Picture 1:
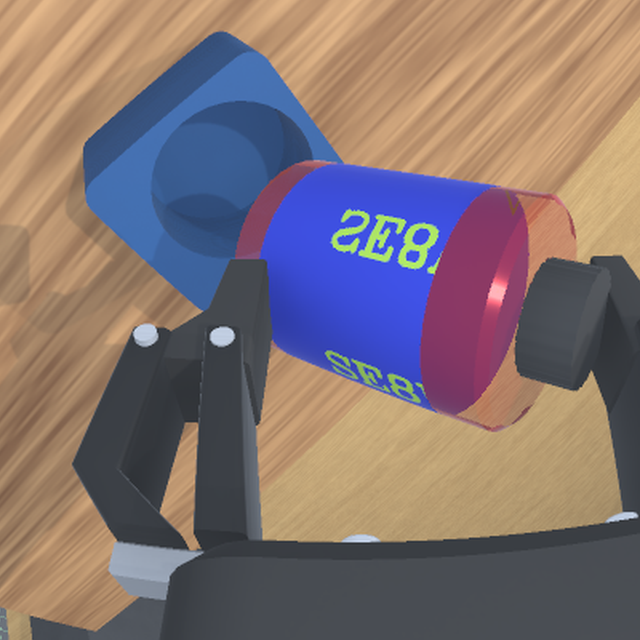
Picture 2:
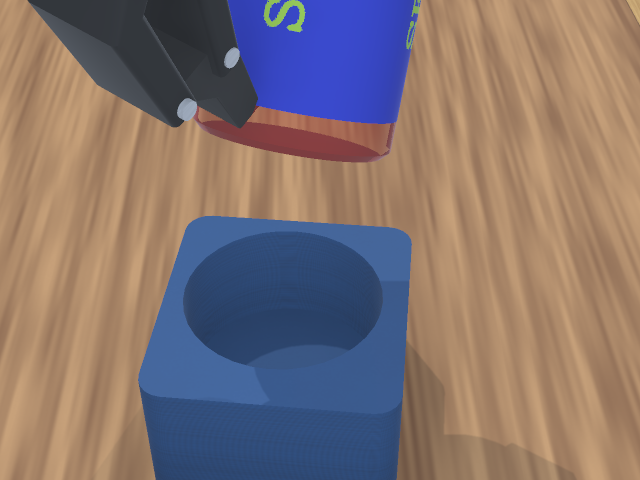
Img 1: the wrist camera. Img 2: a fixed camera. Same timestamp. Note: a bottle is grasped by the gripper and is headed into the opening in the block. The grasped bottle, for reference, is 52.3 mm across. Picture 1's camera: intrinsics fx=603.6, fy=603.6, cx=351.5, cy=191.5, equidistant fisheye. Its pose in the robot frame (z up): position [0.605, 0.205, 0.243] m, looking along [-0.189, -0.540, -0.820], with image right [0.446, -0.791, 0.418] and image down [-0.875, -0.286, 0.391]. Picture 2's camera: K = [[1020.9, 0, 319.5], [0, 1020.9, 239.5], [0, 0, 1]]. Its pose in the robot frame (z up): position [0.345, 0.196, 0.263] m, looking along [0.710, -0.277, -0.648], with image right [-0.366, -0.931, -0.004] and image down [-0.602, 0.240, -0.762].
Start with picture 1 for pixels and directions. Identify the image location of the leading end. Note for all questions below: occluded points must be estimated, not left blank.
(301, 255)
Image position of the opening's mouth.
(235, 183)
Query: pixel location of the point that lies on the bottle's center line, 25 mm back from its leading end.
(376, 275)
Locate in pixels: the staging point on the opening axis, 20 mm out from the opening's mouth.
(251, 207)
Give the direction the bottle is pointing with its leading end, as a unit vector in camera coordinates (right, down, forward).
[-0.78, -0.14, 0.61]
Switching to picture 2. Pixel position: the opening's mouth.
(283, 295)
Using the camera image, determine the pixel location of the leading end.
(291, 140)
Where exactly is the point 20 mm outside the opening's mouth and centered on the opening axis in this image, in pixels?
(281, 243)
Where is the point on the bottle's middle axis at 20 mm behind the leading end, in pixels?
(304, 64)
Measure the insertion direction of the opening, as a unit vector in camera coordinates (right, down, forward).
[0.00, 0.76, 0.65]
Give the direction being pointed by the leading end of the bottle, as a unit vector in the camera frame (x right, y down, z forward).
[-0.18, 0.96, 0.23]
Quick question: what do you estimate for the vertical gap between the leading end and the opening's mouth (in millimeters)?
53
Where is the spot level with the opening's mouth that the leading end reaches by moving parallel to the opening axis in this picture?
(294, 287)
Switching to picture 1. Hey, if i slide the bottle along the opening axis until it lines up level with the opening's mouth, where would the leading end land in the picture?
(248, 182)
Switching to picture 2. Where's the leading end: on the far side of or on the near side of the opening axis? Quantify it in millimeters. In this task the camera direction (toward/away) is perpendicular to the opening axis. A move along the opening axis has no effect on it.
3 mm to the far side
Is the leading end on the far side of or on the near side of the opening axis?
far side
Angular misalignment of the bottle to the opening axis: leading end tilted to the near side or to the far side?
near side
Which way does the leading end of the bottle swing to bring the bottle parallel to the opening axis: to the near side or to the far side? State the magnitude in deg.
26.2° to the far side
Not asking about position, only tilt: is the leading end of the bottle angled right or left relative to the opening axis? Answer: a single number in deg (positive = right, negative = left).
-11.6
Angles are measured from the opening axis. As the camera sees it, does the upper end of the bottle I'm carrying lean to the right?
Yes
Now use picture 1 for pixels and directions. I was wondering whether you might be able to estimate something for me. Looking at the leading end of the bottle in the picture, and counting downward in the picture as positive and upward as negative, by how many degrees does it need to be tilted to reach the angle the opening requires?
-7.9°
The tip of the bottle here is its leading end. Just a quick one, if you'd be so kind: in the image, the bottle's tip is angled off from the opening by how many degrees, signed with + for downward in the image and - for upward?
+7.9°
